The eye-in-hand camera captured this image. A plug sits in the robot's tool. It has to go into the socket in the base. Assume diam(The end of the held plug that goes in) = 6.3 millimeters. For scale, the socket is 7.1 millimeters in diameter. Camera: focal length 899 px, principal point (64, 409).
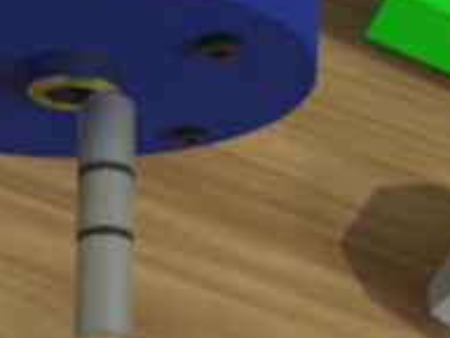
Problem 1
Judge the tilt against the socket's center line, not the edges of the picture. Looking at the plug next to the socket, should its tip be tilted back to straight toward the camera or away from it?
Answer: Its tip should be tilted back toward the camera.
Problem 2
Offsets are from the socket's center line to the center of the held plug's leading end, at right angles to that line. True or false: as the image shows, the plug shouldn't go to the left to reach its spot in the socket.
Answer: False
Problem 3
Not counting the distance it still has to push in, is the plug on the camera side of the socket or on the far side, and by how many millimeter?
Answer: On the camera side, 7.8 mm.
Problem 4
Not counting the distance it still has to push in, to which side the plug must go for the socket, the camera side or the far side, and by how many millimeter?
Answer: To the far side, 7.8 mm.
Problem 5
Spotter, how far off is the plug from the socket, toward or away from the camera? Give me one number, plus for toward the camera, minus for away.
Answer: +7.8 mm
